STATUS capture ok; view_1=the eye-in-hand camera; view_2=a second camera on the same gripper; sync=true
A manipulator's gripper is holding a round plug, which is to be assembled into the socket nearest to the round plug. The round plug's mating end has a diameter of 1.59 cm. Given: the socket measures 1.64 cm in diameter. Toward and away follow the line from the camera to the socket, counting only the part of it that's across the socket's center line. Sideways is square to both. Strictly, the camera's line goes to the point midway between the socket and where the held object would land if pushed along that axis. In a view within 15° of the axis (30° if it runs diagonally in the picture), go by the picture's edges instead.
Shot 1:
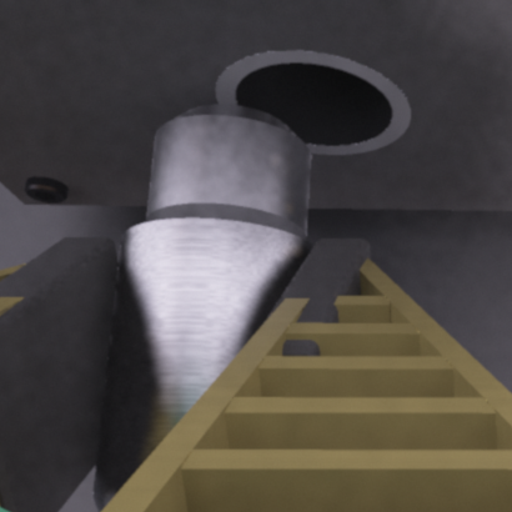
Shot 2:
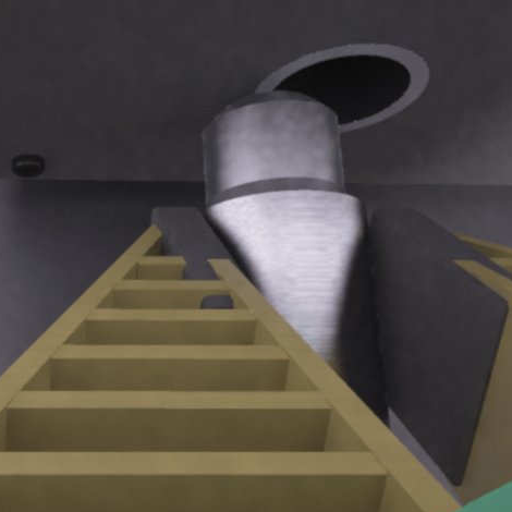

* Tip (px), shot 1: (236, 128)
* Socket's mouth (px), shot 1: (315, 107)
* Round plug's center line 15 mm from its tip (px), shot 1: (225, 262)
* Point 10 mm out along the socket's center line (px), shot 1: (307, 191)
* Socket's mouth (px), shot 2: (337, 93)
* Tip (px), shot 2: (267, 112)
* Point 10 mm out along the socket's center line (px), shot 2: (347, 167)
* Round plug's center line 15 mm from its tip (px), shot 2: (276, 228)
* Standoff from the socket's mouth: 2.0 mm
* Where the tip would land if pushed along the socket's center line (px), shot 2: (265, 97)
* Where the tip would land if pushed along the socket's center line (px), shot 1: (238, 112)
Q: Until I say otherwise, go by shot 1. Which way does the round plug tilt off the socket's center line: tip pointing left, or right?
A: Left
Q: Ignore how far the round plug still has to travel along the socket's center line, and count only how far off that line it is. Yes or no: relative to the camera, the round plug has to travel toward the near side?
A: Yes
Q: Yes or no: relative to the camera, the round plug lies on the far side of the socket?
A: Yes
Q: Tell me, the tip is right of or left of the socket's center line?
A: Left
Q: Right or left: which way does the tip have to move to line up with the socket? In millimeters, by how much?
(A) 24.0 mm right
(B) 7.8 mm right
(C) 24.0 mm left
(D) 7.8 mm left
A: B
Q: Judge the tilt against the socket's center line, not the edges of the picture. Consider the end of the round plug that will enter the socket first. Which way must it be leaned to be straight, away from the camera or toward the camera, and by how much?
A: Away from the camera, 4°
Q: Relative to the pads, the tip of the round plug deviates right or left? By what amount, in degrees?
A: 0°
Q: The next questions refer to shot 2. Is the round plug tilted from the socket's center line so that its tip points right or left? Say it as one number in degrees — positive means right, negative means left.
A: 1
